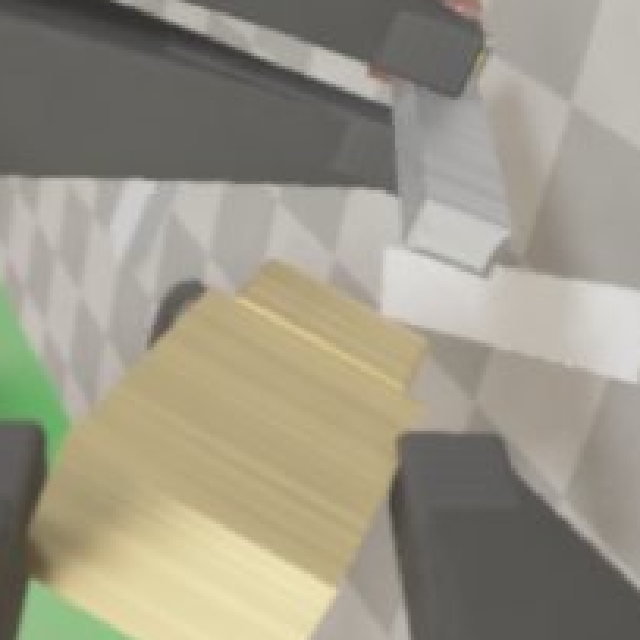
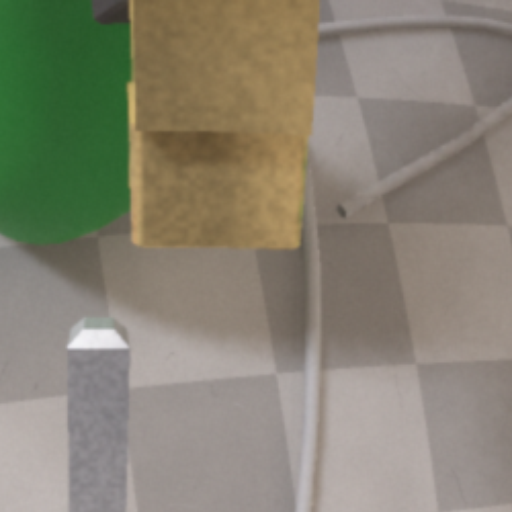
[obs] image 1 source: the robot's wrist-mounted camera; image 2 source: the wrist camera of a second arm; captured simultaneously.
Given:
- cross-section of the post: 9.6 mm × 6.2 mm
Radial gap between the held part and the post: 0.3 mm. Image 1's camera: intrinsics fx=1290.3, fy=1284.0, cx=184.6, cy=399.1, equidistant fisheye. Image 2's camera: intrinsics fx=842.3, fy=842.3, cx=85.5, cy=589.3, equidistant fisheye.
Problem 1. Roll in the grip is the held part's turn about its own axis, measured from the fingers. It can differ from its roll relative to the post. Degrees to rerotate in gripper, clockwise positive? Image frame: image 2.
-21°
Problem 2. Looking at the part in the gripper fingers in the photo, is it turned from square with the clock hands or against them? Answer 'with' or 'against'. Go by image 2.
with
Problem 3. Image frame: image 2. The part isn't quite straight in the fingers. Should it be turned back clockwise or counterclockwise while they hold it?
It should be turned back counterclockwise, 21 degrees.
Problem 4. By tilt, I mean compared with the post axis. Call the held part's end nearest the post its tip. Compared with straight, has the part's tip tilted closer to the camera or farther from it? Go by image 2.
Farther from the camera.
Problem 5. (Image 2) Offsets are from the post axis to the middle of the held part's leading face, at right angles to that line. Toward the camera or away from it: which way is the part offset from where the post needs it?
Toward
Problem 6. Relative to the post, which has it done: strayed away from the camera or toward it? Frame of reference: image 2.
toward
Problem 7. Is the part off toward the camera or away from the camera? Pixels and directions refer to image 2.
toward the camera
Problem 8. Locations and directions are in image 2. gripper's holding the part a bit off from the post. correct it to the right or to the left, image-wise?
to the left
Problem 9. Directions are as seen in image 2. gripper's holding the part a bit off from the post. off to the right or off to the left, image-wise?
to the right
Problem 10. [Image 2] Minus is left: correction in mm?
-10.2 mm
